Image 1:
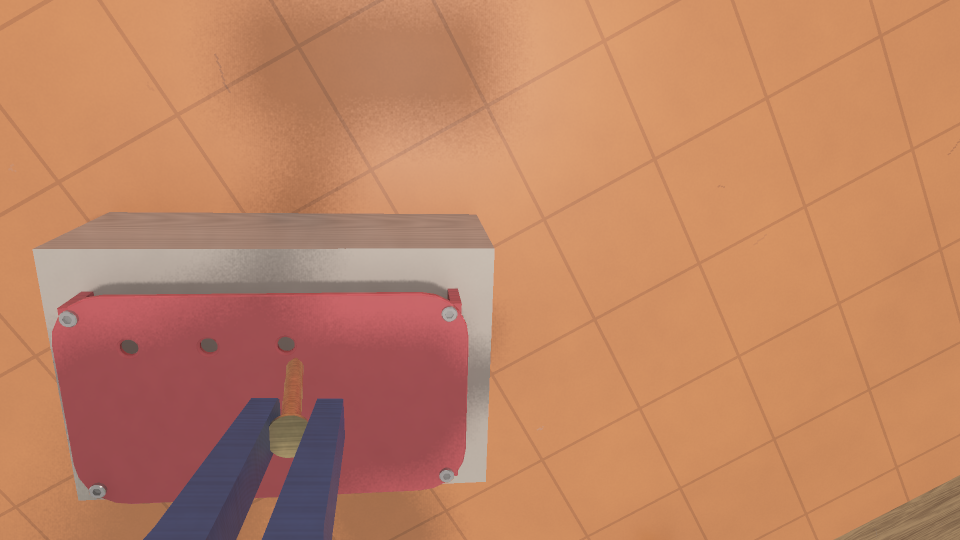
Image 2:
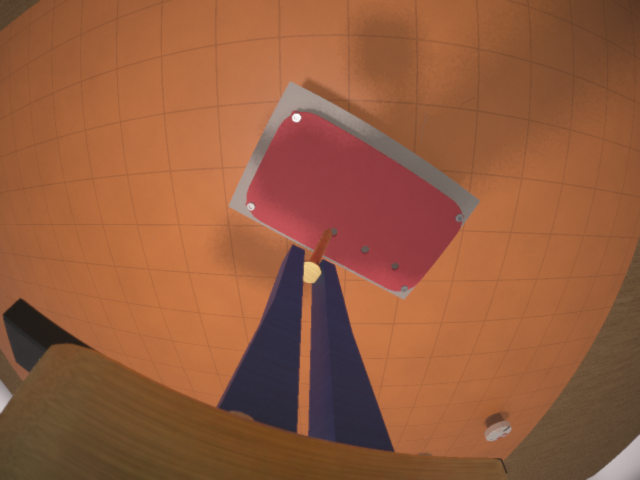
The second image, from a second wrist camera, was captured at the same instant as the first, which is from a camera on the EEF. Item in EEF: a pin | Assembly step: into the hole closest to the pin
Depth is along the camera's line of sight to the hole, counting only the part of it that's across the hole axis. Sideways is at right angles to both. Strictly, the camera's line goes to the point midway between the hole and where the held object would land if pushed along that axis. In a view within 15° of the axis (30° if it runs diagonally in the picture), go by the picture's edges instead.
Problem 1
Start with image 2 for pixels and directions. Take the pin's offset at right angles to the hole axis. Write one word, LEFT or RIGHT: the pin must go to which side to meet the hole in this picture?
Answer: RIGHT

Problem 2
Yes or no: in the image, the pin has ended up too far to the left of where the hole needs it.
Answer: Yes

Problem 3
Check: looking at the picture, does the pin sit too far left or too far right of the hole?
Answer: Too far left

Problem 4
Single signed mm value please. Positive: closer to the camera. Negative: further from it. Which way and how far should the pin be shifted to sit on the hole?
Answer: -3.4

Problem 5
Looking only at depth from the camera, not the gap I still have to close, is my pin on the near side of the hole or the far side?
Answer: It's on the near side.

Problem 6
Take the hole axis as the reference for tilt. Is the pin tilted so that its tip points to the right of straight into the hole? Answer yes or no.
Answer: yes

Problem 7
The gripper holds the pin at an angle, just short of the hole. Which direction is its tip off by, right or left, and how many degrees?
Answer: Right, 8 degrees
